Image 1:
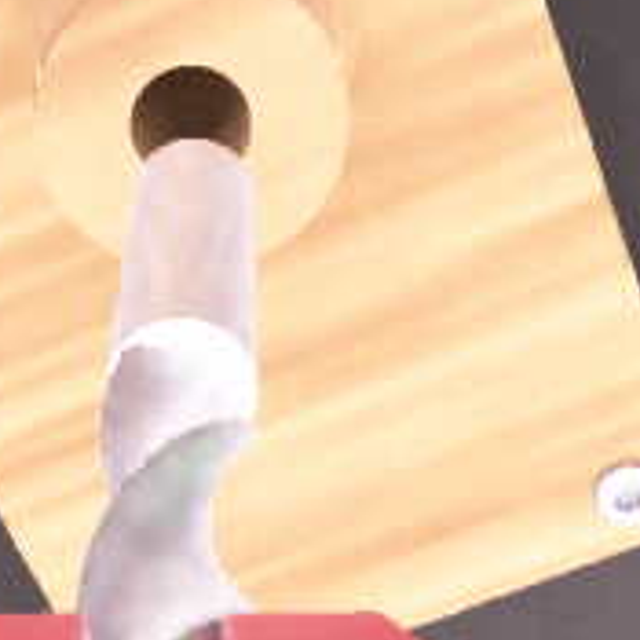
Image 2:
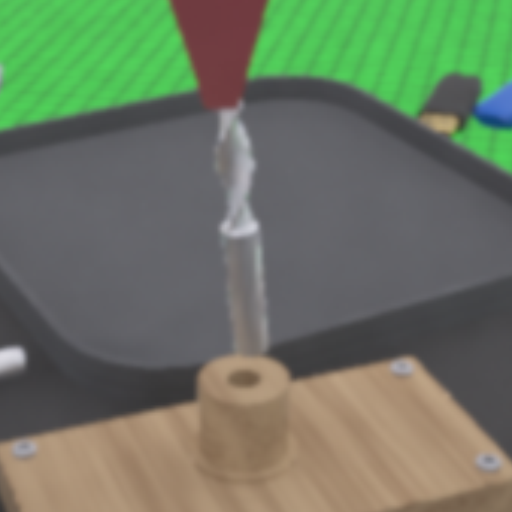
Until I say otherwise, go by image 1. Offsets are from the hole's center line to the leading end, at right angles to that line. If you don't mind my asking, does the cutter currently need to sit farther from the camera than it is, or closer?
closer
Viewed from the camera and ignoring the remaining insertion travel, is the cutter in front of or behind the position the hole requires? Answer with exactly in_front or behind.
behind
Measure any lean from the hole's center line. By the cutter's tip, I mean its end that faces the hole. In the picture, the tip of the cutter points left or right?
right
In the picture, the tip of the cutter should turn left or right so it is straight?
left
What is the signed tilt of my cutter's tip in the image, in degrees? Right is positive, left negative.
2°
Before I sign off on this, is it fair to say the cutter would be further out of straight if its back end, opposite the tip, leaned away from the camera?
No
